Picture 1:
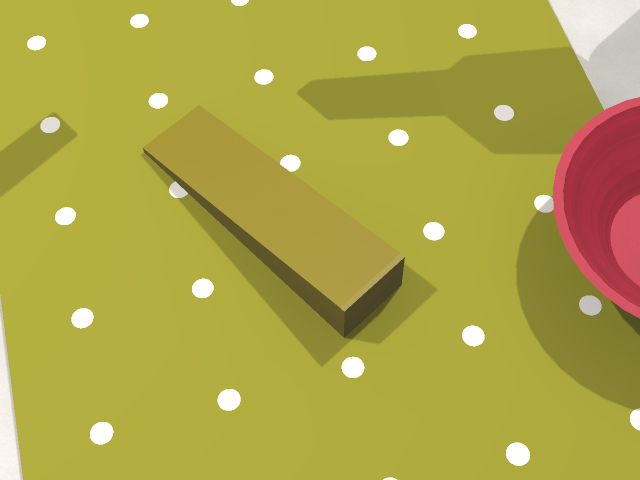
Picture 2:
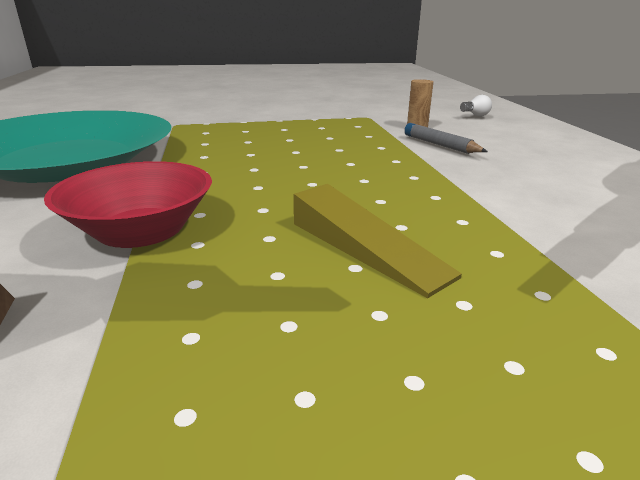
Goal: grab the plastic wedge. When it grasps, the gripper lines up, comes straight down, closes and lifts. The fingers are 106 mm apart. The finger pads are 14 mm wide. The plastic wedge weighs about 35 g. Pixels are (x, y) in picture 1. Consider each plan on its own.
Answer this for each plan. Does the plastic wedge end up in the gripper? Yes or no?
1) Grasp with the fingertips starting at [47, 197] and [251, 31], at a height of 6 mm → No
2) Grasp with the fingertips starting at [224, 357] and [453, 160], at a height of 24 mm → No
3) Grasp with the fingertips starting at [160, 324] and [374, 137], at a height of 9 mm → Yes
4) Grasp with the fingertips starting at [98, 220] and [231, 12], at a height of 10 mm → No
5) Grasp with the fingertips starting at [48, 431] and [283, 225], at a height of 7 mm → No
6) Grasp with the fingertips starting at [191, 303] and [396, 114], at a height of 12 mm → Yes
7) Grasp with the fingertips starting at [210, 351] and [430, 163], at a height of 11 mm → Yes
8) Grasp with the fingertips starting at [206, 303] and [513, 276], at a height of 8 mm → No
